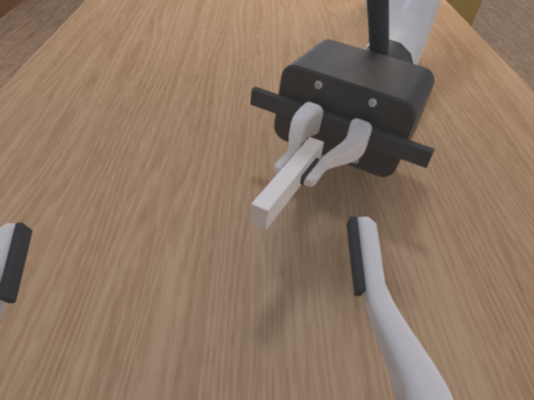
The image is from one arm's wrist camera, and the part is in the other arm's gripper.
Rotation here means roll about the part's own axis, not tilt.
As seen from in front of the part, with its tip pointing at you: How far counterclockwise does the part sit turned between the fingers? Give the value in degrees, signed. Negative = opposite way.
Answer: +1.6
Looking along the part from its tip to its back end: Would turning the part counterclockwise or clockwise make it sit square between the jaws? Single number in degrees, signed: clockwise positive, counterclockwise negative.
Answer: +1.6
